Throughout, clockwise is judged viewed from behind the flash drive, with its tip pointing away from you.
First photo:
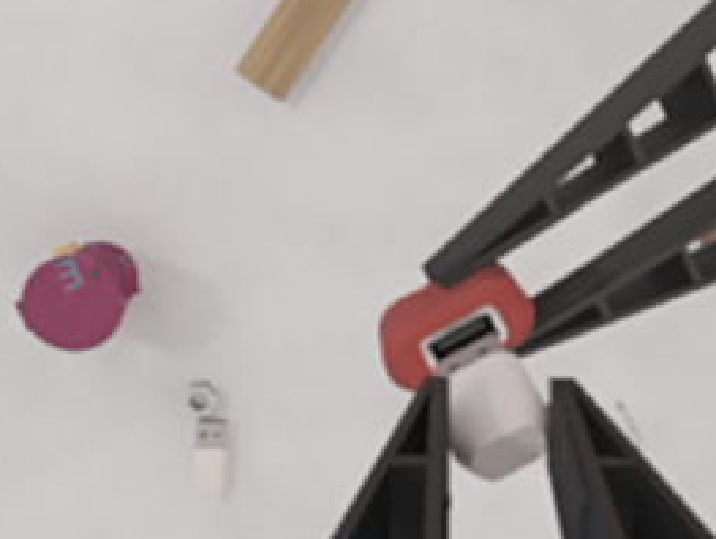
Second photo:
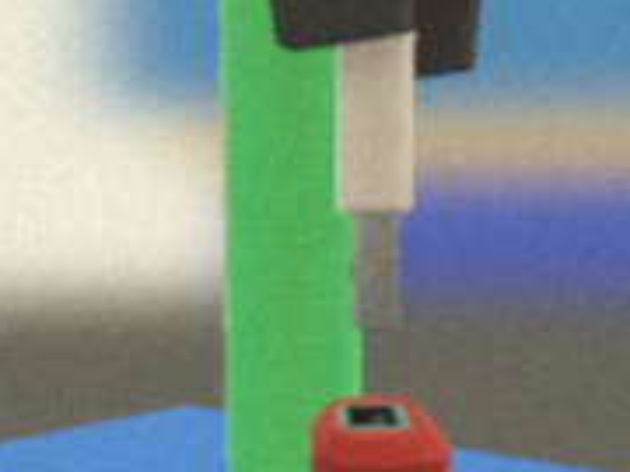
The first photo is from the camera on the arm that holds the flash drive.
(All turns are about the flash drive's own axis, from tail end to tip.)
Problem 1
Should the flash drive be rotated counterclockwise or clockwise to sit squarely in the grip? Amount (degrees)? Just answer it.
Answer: 28° clockwise
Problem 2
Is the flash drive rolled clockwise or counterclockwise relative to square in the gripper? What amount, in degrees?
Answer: 28° counterclockwise
